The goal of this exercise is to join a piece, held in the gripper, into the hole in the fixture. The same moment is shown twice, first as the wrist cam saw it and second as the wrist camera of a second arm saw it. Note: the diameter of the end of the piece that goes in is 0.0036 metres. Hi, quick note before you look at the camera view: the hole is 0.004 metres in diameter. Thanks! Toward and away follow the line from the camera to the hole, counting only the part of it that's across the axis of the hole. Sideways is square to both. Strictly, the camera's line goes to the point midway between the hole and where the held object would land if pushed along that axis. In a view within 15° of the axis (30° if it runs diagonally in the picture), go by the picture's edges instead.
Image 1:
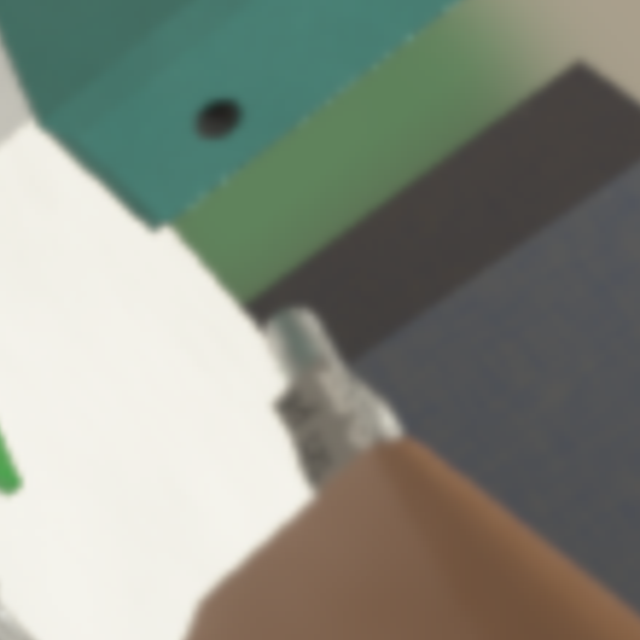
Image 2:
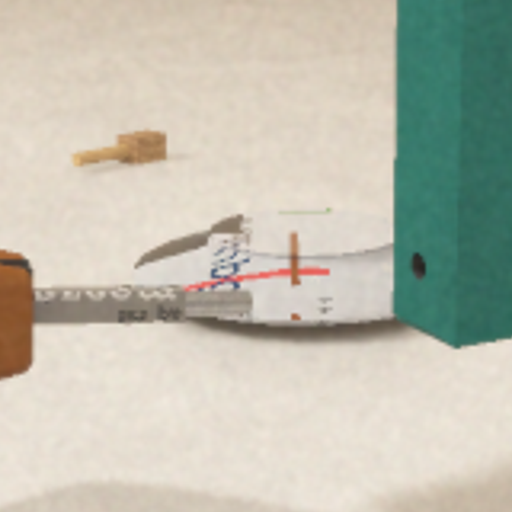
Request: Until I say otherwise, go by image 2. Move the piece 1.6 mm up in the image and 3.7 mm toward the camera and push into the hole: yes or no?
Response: No. Tilt the piece's rear end 8° down in the image and 16° toward the camera, pivoting on its tip. Then make that move, and slide it straight in.
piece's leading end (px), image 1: (290, 333)
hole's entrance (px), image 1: (218, 119)
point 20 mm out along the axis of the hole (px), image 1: (316, 279)
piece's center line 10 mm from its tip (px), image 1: (331, 411)
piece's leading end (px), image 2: (250, 302)
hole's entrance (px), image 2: (418, 266)
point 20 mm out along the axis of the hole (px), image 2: (295, 284)
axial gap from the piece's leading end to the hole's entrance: 25.5 mm
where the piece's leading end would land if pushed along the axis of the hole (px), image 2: (407, 278)
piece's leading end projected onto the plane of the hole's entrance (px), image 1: (169, 118)

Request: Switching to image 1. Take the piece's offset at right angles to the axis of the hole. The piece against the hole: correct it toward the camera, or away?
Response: away
